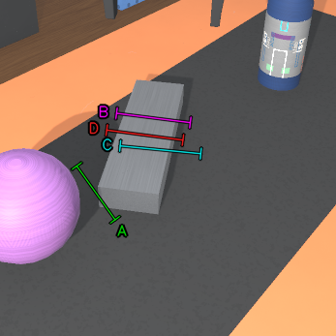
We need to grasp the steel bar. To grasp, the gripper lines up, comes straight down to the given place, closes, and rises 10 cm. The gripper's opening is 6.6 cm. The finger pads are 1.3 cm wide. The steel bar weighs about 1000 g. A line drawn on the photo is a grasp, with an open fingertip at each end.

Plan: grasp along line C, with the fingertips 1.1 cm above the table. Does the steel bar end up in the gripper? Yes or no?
No
